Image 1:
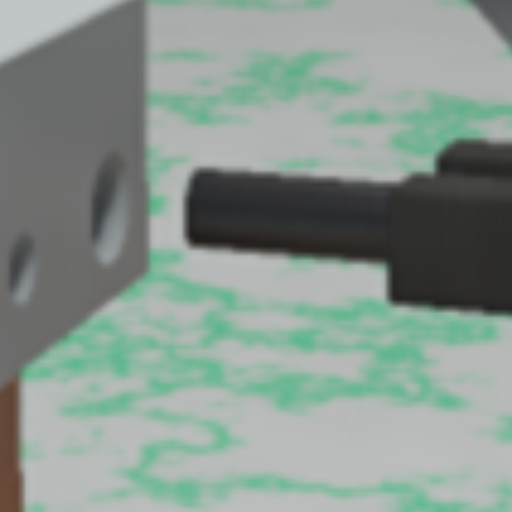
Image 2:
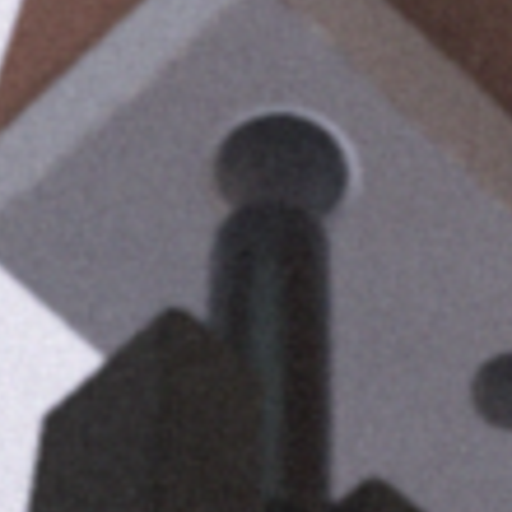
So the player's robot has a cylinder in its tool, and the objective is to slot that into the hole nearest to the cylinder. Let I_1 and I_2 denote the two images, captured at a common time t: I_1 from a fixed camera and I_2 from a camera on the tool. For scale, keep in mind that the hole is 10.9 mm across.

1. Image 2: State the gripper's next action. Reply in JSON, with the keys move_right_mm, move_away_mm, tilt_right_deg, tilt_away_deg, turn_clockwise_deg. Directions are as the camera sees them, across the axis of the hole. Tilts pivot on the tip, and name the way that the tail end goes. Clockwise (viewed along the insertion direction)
{"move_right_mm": 0.5, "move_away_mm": -0.5, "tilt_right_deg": 0, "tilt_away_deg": 0, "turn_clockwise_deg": 0}
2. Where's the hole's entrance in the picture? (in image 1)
[110, 207]
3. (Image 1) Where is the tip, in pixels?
[195, 208]
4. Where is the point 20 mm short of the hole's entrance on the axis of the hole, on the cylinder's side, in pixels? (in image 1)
[282, 221]
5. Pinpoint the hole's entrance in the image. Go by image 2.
[281, 178]
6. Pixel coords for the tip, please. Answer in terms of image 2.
[271, 253]
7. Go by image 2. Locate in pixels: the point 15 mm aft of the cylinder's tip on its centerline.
[266, 374]
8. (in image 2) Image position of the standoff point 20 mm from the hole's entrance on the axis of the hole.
[274, 325]
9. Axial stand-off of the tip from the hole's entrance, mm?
10 mm
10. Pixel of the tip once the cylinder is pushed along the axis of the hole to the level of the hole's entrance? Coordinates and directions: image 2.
[274, 183]
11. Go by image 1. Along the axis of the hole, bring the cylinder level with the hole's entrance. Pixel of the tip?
[110, 201]
